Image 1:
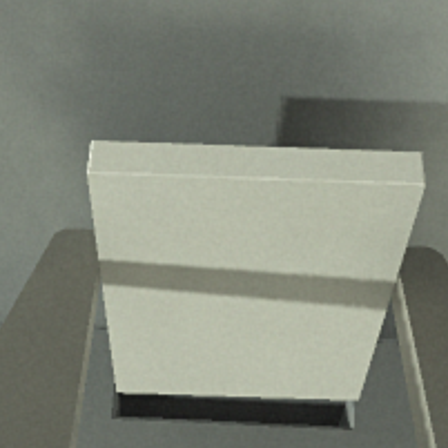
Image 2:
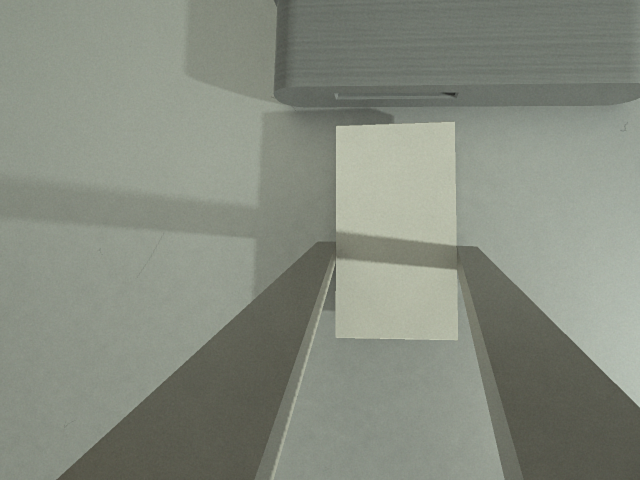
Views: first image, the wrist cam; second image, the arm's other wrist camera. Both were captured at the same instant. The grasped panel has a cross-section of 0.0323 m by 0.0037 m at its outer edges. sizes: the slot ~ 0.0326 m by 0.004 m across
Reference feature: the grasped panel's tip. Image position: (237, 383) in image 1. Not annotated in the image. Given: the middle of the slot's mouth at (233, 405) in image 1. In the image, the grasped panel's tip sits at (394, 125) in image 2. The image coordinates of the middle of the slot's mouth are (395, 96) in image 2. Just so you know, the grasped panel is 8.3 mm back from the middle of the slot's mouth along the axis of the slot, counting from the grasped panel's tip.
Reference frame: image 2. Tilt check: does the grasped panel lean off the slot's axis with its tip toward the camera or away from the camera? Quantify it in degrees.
1.5° away

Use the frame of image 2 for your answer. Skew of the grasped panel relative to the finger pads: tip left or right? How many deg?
2.2° left

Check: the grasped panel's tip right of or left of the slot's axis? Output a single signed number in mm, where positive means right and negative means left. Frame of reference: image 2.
0.0
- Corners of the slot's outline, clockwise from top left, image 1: (118, 385), (348, 396), (350, 425), (115, 414)
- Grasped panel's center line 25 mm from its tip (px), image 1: (244, 306)
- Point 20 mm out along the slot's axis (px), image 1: (244, 346)
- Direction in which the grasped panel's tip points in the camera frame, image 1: [-0.03, 0.65, 0.76]
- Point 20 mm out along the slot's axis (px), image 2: (393, 167)
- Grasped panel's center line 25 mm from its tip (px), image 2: (395, 214)
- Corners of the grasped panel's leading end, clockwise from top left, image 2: (336, 125), (454, 121), (453, 124), (337, 129)
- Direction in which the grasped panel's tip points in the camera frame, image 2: [0.00, -1.00, 0.07]
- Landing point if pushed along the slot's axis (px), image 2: (395, 95)
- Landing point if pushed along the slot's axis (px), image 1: (233, 406)

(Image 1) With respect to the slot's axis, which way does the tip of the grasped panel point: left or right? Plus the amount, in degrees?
1.9° right

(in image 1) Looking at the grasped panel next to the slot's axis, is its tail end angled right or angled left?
Left
